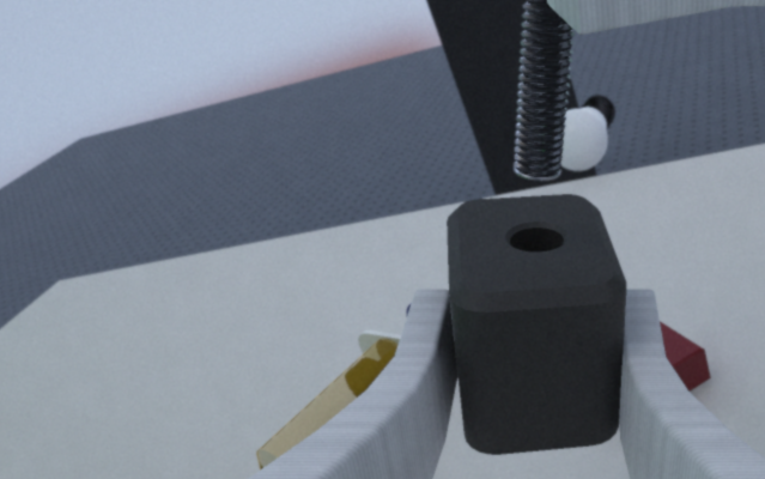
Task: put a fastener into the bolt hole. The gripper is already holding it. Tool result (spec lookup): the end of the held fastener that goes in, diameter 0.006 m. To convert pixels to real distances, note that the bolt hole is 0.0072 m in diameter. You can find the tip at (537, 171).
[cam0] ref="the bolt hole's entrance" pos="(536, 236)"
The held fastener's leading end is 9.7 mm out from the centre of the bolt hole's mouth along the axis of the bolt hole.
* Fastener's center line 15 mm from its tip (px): (547, 46)
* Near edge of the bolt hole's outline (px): (537, 249)
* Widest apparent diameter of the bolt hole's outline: 54 px
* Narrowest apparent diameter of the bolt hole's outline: 26 px
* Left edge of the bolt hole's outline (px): (509, 236)
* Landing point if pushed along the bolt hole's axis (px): (538, 241)
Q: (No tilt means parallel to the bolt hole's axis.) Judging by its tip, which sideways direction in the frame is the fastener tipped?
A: Left
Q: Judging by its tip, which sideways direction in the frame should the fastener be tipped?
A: Right
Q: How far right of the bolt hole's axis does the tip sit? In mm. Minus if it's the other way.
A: 0.3
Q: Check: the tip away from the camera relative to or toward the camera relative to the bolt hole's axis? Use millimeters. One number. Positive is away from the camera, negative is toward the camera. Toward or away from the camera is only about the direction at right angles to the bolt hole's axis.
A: -1.3
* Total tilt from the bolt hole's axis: 5°
